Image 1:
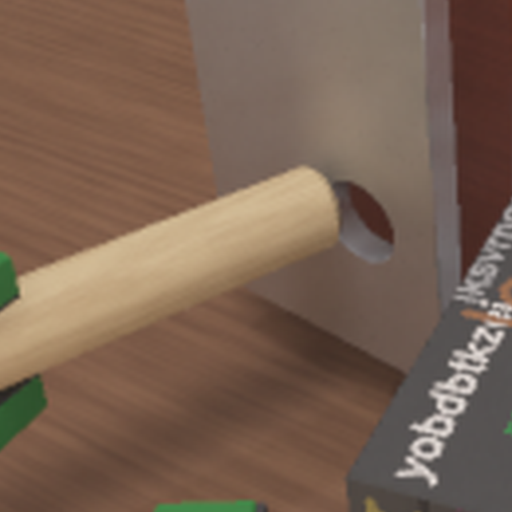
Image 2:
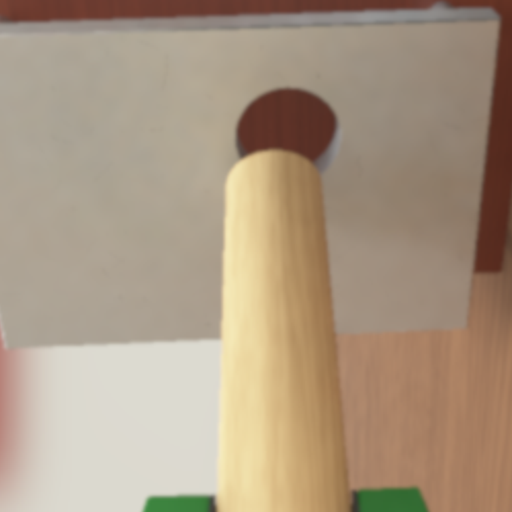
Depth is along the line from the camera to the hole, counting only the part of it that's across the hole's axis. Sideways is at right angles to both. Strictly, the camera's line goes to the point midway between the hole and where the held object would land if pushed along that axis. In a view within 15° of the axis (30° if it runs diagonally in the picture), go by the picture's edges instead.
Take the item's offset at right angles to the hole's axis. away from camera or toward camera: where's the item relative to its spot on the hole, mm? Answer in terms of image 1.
away from camera, 4 mm

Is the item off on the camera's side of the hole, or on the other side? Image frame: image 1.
the other side

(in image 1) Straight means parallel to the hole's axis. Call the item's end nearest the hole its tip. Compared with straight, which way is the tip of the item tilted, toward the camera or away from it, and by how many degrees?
Toward the camera, 11°

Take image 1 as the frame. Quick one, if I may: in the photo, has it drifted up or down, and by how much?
Up, 8 mm

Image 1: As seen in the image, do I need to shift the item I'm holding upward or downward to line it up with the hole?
downward

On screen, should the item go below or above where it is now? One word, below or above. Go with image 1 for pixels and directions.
below

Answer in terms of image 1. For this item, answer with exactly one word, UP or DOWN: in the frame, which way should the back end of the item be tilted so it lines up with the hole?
DOWN

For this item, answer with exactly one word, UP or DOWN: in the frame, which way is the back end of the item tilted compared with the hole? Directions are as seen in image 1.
UP

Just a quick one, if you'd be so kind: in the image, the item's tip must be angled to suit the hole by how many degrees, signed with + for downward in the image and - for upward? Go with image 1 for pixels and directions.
-12°
